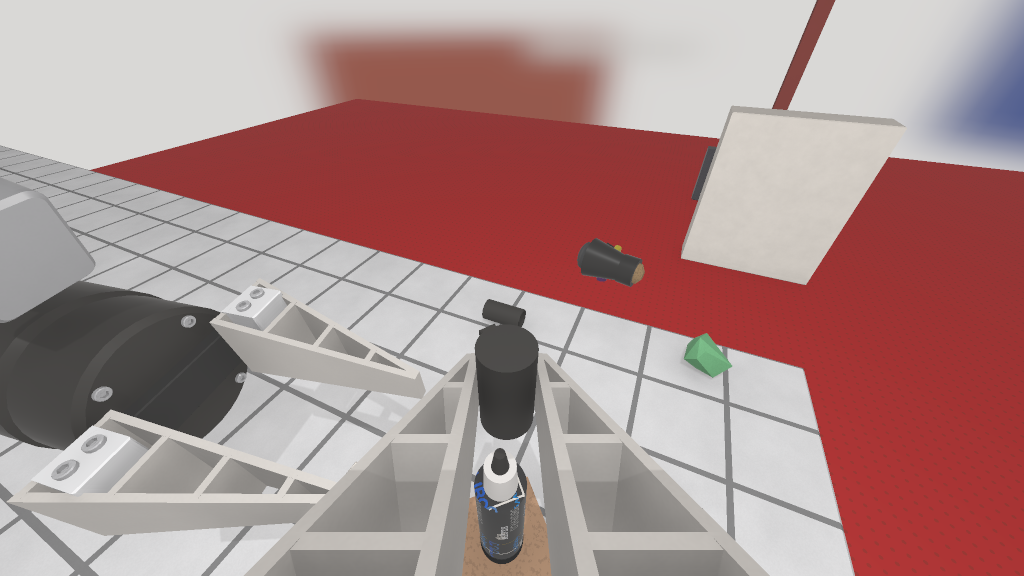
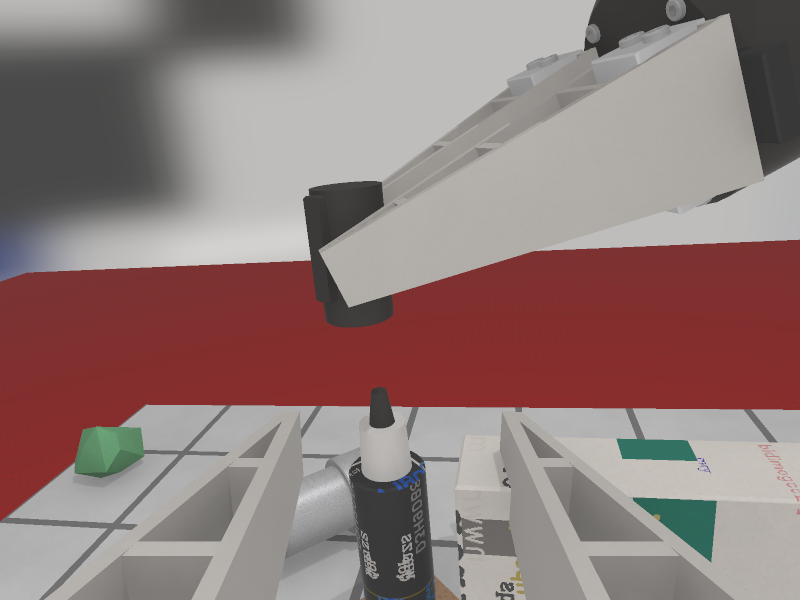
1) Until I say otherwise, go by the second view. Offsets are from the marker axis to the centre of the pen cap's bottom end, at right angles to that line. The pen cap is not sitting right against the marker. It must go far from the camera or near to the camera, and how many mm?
Near to the camera, by 2 mm.

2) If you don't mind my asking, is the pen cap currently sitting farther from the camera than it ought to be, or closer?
farther

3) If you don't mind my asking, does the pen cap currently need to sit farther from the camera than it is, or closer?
closer

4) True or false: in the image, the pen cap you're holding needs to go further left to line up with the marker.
False

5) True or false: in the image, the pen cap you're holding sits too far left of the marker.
True

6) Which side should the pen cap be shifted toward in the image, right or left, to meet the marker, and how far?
Right, 3 mm
